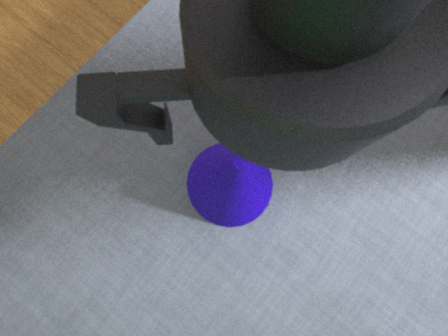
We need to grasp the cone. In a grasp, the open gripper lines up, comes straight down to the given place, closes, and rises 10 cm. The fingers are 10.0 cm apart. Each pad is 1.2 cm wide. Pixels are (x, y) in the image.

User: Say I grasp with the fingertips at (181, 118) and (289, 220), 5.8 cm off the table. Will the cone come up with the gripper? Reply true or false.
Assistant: true
